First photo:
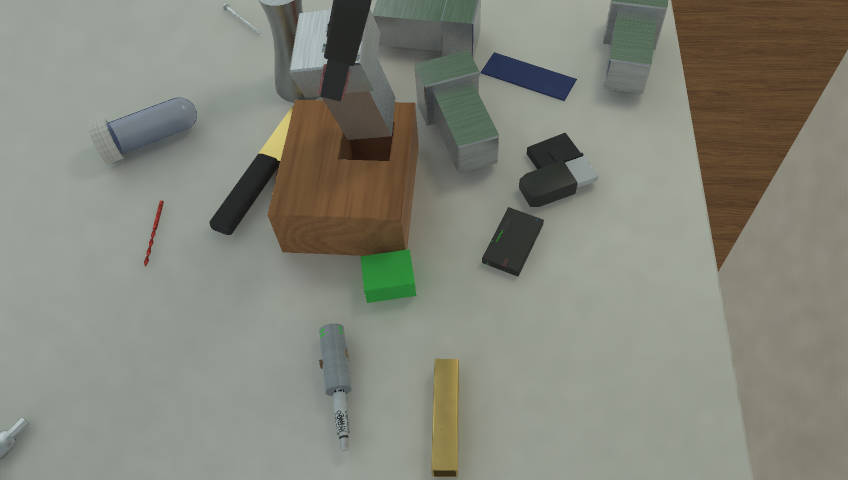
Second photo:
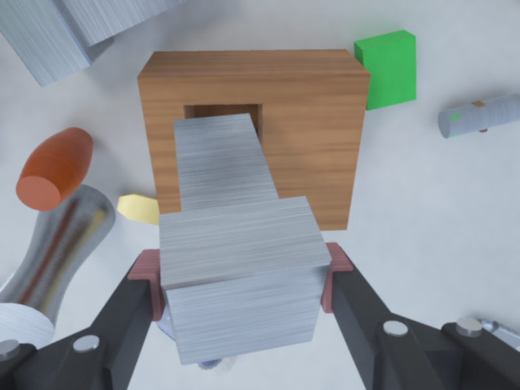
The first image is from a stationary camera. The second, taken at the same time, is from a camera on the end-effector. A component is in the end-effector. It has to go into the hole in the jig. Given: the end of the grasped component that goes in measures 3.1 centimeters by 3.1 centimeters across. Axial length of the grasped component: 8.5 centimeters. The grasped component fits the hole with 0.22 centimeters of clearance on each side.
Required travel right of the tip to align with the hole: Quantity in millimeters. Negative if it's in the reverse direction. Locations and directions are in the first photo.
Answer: -6.0

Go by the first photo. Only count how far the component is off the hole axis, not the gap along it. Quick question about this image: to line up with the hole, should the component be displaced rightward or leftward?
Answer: It should be displaced leftward.

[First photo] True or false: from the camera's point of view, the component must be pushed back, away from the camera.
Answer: False

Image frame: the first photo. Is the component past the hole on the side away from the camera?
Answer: Yes

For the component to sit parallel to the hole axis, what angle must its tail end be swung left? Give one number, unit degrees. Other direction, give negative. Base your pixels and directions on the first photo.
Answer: -11.9

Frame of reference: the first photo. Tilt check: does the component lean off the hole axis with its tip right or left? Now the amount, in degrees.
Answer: right, 11.9°

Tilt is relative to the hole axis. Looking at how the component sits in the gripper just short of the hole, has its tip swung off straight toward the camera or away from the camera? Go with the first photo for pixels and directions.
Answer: Its tip has swung 5.9° away from the camera.
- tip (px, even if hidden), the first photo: (372, 119)
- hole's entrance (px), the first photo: (366, 140)
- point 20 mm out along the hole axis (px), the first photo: (363, 120)
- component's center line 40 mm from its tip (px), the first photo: (353, 83)
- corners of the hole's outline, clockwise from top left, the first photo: (345, 120), (394, 121), (389, 160), (338, 159)
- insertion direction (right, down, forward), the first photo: [0.05, 0.54, 0.84]
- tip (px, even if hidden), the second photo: (213, 145)
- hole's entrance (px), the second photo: (225, 140)
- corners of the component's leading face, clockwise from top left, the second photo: (176, 120), (245, 114), (245, 167), (183, 174)
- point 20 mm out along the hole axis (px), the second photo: (224, 160)
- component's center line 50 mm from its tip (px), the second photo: (231, 230)
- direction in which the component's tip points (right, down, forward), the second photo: [-0.21, -0.67, 0.71]
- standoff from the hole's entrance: 15.6 mm
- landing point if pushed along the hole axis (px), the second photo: (214, 131)
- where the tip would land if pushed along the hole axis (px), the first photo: (374, 134)

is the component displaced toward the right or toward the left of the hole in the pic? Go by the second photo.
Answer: toward the left

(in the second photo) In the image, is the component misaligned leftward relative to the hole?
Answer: Yes
